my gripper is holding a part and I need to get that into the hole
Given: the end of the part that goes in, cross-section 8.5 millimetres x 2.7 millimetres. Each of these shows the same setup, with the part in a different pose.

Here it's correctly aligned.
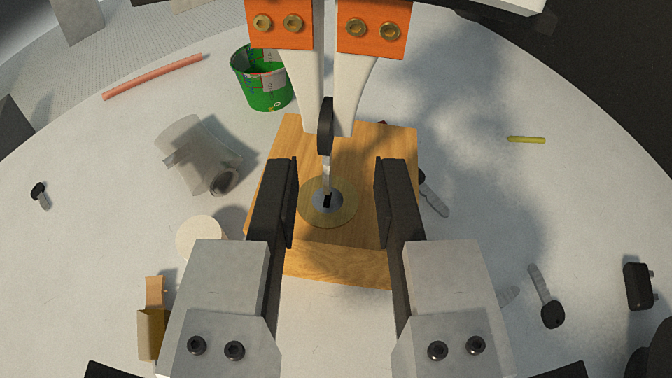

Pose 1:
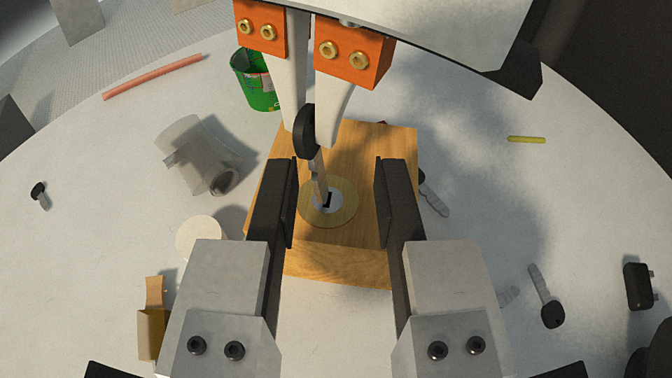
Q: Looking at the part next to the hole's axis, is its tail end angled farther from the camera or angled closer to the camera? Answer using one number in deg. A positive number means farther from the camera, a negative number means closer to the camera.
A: +6
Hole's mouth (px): (327, 199)

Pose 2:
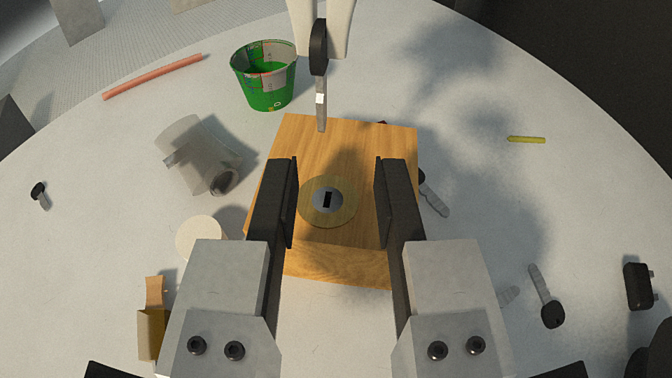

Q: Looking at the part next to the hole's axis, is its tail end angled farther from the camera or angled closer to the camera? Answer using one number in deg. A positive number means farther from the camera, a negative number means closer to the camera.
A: 0
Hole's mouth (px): (327, 199)

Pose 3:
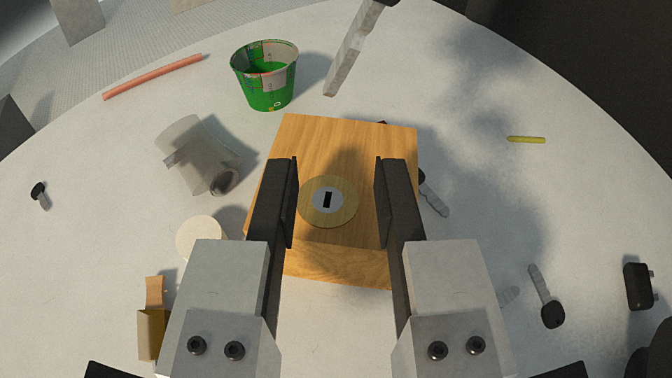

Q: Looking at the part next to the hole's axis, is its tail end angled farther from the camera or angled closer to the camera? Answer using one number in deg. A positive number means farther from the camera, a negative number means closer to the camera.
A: -5
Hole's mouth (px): (327, 199)

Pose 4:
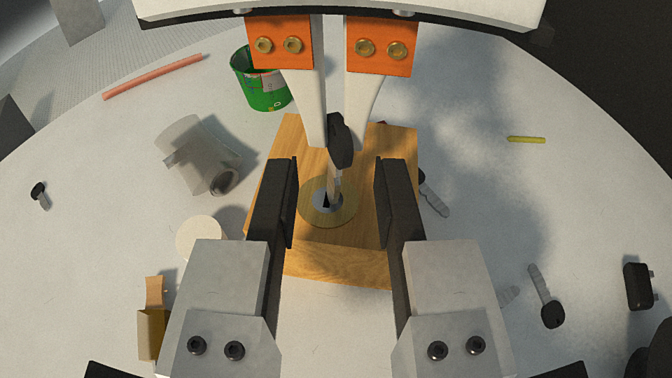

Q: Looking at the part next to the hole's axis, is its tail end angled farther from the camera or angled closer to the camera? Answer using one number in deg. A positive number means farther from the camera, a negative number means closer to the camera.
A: 0
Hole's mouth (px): (327, 199)

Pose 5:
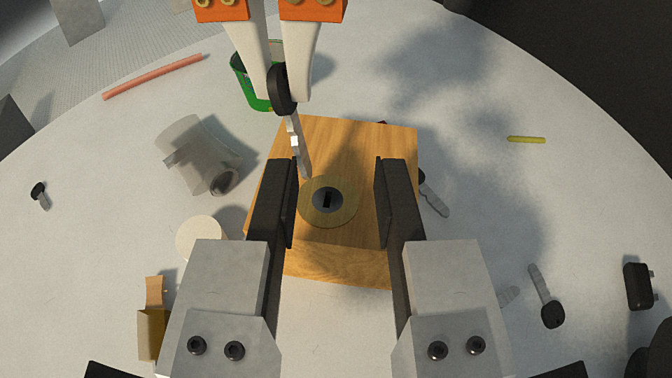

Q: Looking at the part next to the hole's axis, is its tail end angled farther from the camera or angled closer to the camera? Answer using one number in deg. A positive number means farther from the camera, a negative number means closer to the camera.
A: +19
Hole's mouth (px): (327, 199)
